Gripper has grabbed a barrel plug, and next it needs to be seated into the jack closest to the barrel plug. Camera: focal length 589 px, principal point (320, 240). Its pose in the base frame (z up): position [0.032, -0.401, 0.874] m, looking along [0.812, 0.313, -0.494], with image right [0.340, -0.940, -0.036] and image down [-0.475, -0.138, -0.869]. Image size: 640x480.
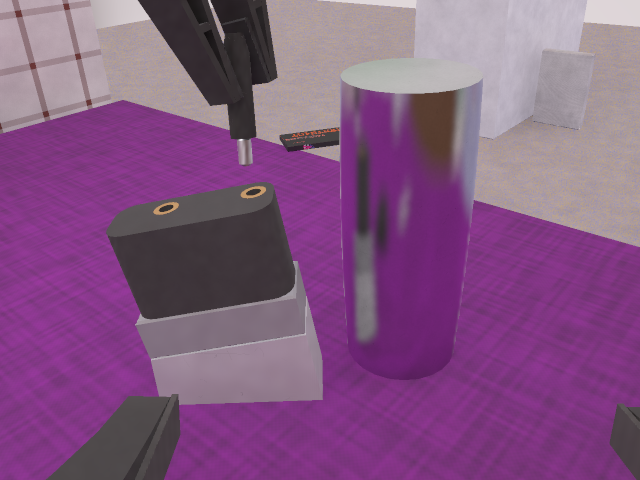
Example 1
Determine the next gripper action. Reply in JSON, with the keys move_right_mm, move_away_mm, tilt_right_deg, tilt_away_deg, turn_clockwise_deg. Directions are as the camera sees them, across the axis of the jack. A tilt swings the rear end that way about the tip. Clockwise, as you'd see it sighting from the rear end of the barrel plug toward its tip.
{"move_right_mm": -0.1, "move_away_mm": -8.4, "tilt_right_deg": -10, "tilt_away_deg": -10, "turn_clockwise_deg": 0}

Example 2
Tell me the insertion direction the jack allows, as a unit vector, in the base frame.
[0.06, -0.15, -0.99]

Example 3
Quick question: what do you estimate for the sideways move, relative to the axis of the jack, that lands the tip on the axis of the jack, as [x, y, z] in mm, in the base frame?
[-7.2, -4.3, 0.2]

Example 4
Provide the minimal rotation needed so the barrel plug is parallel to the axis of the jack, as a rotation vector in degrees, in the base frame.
[-4, -13, 2]

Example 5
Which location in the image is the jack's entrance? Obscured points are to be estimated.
(253, 192)

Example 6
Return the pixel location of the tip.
(246, 165)

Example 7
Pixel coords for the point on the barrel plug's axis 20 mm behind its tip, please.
(241, 113)

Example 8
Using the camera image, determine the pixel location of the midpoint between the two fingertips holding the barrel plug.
(244, 91)

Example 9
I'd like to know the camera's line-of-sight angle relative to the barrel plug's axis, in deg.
80

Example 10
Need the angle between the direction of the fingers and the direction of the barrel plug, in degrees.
18

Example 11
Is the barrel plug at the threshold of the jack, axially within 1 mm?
No

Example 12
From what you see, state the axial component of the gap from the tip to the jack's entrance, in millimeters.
8.2

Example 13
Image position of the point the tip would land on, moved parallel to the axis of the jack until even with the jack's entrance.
(251, 184)
